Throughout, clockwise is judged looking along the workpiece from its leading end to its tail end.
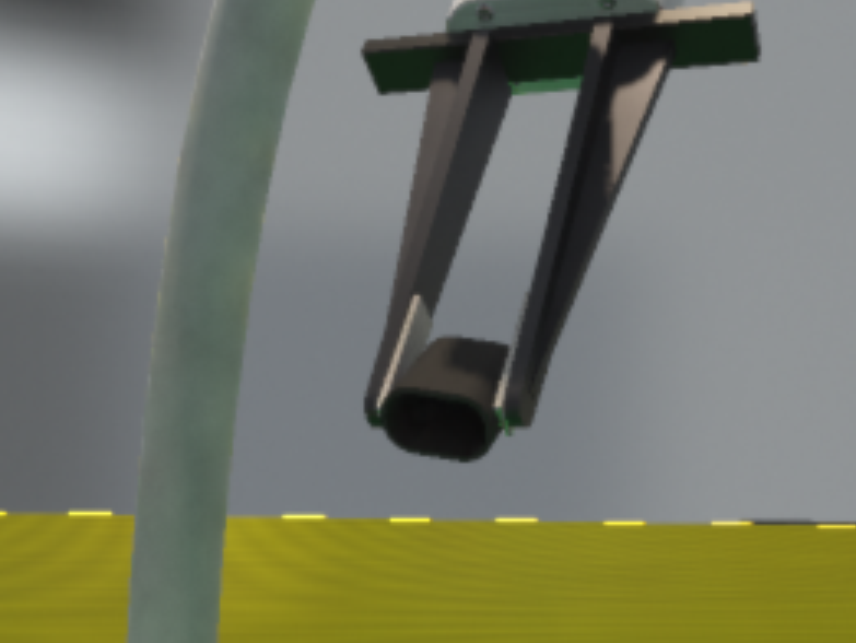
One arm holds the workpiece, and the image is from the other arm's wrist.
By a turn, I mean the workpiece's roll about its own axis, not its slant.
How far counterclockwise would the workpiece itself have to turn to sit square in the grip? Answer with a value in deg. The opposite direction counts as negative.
10

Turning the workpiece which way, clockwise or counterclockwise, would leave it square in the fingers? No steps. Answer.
Counterclockwise
